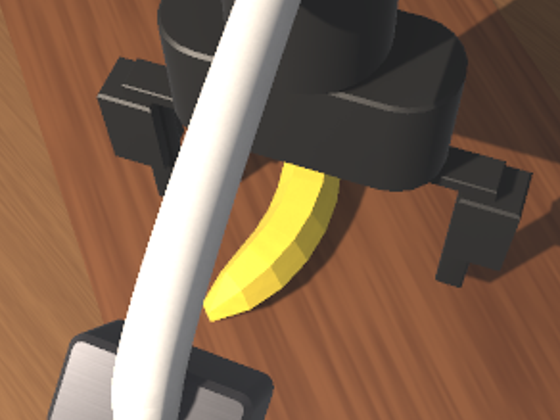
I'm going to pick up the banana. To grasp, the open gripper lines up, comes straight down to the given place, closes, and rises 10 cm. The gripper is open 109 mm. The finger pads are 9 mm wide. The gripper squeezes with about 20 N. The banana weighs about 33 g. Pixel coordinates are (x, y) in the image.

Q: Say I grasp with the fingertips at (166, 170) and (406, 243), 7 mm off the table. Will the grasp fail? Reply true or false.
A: false
